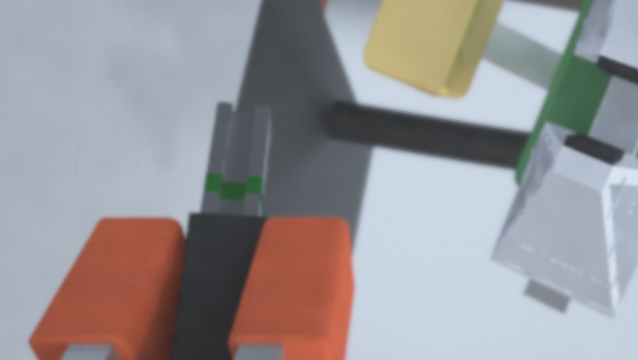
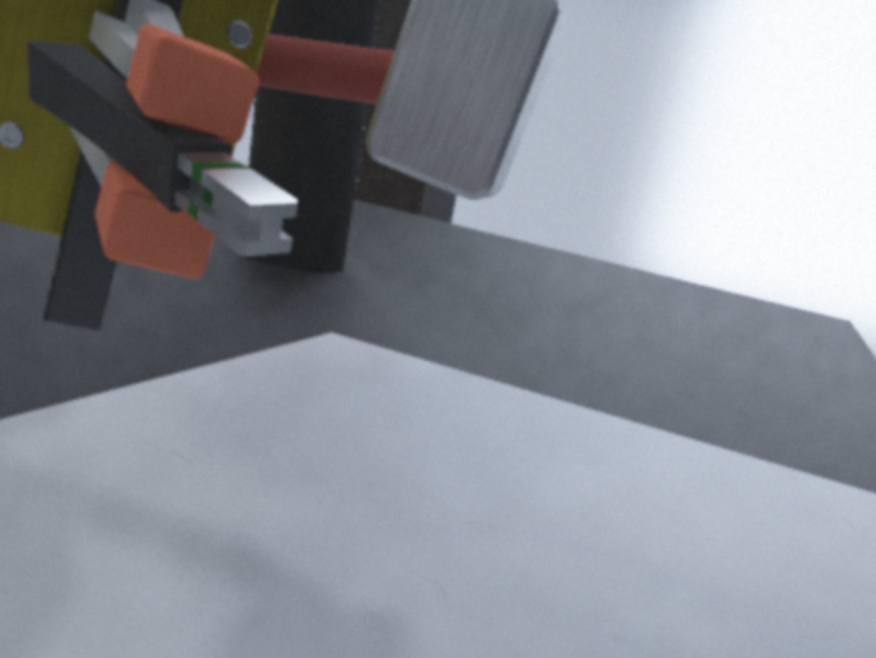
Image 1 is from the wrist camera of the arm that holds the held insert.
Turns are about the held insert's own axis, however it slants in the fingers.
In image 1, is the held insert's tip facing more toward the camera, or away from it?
Away
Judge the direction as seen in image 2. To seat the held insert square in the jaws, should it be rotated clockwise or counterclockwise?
Clockwise
